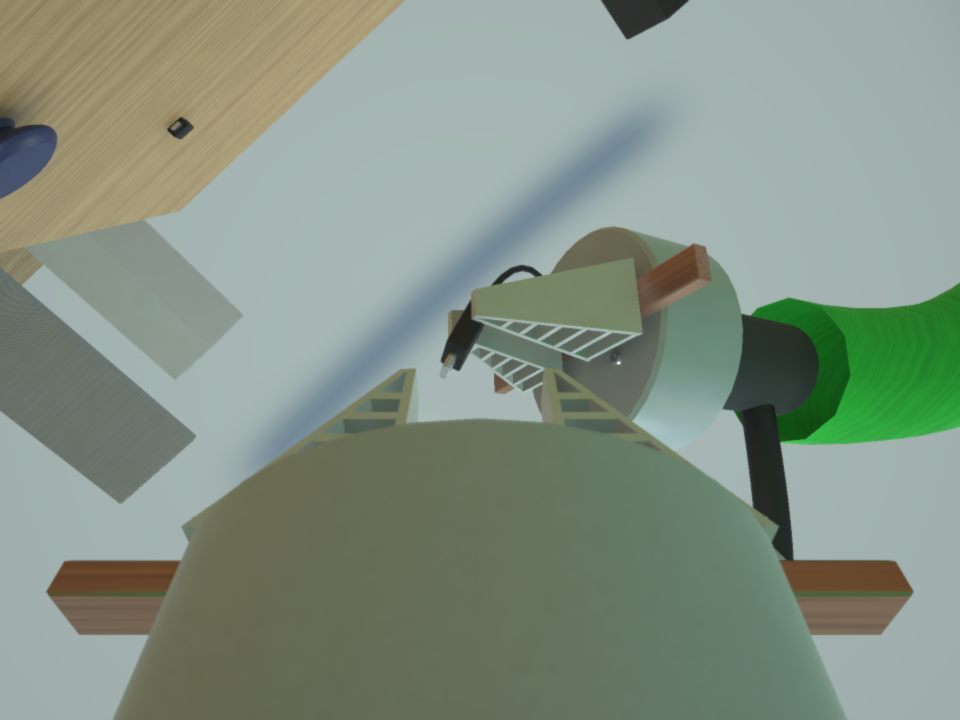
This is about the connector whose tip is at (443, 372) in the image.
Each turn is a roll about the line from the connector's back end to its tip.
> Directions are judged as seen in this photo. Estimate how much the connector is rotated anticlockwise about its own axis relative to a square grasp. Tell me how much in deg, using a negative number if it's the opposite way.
18
